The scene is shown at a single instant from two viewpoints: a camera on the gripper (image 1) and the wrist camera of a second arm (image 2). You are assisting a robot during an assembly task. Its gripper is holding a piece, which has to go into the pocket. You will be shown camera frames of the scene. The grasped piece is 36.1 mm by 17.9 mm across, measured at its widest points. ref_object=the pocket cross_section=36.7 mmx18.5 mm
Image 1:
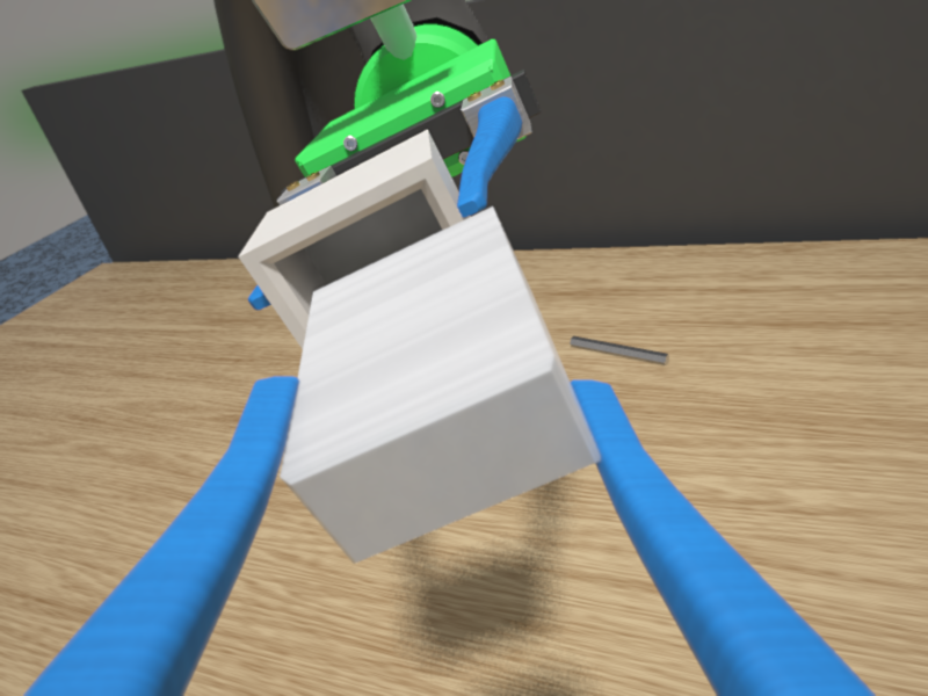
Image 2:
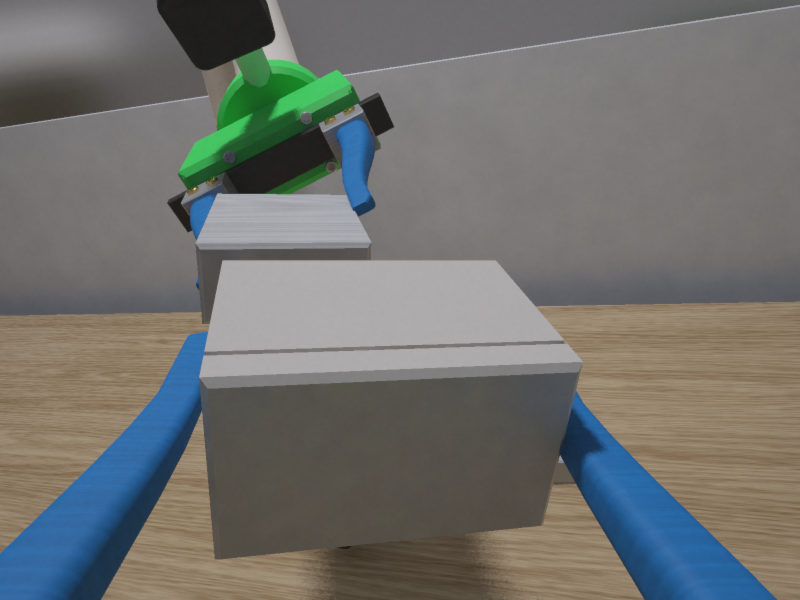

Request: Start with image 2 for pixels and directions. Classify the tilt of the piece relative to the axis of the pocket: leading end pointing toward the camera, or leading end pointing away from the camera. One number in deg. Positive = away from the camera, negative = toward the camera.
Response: -5

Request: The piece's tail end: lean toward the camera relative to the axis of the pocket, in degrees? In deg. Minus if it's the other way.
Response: -5

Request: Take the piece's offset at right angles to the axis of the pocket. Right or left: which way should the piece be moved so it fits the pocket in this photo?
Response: right

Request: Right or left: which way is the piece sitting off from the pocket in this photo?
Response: left

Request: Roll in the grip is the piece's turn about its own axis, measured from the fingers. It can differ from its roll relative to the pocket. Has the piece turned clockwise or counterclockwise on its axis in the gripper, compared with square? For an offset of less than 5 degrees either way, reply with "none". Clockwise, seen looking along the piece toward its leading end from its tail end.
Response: counterclockwise

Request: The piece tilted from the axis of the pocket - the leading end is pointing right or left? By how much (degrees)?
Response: right, 1 degree

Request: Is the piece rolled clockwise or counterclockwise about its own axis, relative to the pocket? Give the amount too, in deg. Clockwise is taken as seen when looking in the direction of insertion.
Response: clockwise, 1 degree

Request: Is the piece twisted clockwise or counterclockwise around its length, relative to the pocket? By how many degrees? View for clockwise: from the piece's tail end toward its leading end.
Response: clockwise, 1 degree
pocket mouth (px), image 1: (366,265)
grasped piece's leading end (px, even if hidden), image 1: (423,287)
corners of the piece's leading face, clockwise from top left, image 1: (321,291), (489,211), (522,283), (363,356)
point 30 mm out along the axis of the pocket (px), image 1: (358,322)
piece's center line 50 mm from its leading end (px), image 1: (445,462)
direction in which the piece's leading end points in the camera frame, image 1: [-0.12, -0.52, 0.85]
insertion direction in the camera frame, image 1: [-0.09, -0.46, 0.89]
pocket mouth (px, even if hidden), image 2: (362,333)
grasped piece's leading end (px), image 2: (287,284)
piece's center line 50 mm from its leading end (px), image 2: (284,225)
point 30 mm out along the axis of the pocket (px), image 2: (344,268)
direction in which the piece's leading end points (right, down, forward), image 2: [0.21, 0.37, -0.91]
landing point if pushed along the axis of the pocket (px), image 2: (289,342)
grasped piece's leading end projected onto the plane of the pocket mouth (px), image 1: (421,245)

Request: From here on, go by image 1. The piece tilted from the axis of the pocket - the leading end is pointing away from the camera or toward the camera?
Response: toward

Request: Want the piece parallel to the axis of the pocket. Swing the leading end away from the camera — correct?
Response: yes
